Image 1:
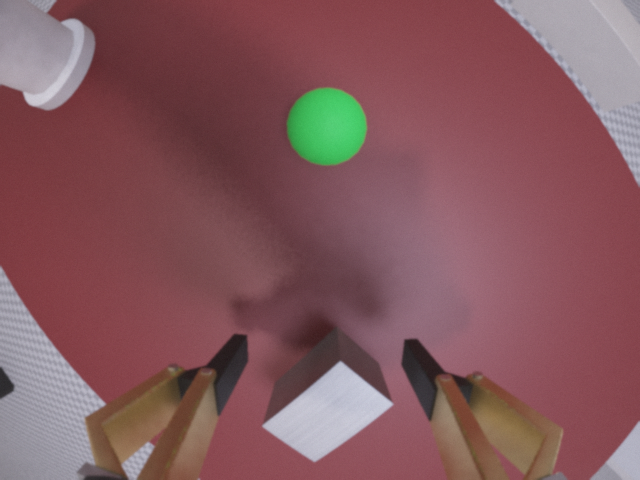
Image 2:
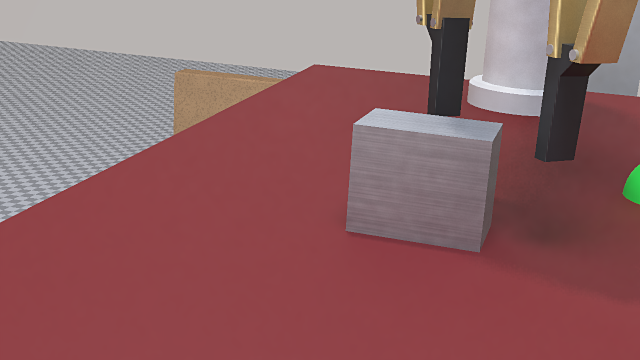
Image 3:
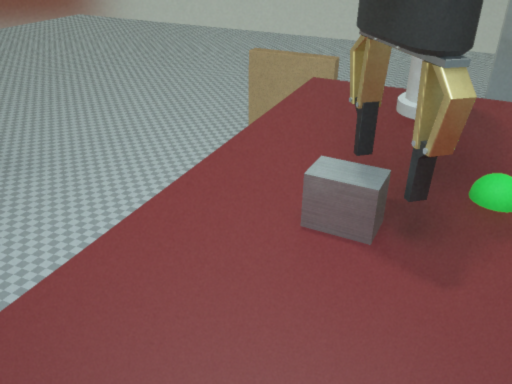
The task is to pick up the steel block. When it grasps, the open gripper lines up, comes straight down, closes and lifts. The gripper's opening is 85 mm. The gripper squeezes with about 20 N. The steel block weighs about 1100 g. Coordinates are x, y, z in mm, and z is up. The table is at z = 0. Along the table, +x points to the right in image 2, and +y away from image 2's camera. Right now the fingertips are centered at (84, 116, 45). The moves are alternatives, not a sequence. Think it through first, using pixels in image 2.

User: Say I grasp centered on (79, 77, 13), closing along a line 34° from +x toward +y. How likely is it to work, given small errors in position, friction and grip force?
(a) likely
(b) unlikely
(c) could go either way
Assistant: Open fingertips: (421, 233) and (554, 208)
Their height above the table: 13 mm
Way in: clear.
The fingers overlap it by 39 mm from their tips.
They meet a corner or a slope.
That's too steep for friction to hold.
Answer: b

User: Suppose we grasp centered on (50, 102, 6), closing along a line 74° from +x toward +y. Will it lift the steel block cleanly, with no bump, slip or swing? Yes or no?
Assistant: Open fingertips: (406, 241) and (434, 191)
Their height above the table: 6 mm
Way in: clear.
The fingers overlap it by 47 mm from their tips.
Width at the pads: 42 mm
Once gripped, the pads press on it head-on.
Weight: about 1100 g
Center of mass: (425, 176), 1 mm horizontally from the middle of where it's gripped
The pads can hold that.
Answer: Yes

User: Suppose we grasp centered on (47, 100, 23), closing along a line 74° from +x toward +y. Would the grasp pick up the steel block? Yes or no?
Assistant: Open fingertips: (404, 206) and (433, 161)
Their height above the table: 23 mm
Way in: clear.
The fingers overlap it by 29 mm from their tips.
Width at the pads: 42 mm
Once gripped, the pads press on it head-on.
Weight: about 1100 g
Center of mass: (425, 176), 3 mm horizontally from the middle of where it's gripped
The pads can hold that.
Answer: Yes

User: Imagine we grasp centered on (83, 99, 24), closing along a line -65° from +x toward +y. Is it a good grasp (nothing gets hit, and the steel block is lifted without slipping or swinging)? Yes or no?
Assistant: Open fingertips: (446, 161) and (550, 211)
Their height above the table: 24 mm
Way in: clear.
The fingers overlap it by 28 mm from their tips.
They meet a corner or a slope.
That's too steep for friction to hold.
Answer: No
